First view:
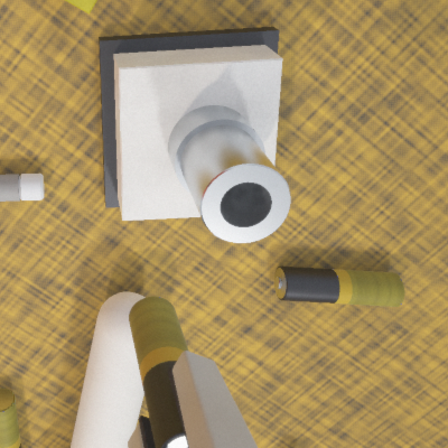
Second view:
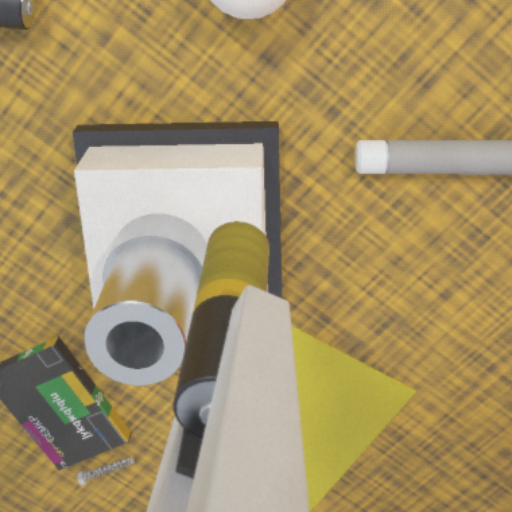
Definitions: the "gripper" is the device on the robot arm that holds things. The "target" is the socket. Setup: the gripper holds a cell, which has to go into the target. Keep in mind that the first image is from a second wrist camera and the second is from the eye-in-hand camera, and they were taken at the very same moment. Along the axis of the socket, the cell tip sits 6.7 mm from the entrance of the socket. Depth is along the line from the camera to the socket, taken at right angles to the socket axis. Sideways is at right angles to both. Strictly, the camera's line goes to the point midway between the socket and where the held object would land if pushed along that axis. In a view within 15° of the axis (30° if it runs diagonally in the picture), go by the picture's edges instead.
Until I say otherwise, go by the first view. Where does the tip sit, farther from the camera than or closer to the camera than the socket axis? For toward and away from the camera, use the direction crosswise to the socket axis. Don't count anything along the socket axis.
Farther
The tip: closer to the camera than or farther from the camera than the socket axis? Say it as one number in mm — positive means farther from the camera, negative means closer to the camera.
22
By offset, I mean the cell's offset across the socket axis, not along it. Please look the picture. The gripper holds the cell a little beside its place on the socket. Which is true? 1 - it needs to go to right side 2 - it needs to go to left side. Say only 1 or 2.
1
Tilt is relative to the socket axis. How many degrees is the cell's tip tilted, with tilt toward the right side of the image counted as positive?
-2°
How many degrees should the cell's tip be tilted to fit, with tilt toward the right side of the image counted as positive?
2°
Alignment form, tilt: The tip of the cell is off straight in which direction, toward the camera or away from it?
The tip is off straight by 2° away from the camera.
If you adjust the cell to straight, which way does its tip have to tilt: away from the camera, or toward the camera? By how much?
Toward the camera, 2 degrees
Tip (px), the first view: (152, 315)
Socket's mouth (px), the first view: (245, 205)
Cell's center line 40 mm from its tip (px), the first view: (180, 422)
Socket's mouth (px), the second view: (134, 345)
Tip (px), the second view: (238, 247)
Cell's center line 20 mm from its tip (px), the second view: (230, 300)
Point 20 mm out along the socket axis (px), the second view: (118, 400)
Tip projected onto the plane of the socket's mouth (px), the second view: (240, 232)
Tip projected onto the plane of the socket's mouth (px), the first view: (149, 301)
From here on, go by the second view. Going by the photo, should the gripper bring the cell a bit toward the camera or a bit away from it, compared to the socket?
A bit away from the camera, 38 mm.
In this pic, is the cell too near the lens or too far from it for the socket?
Too near
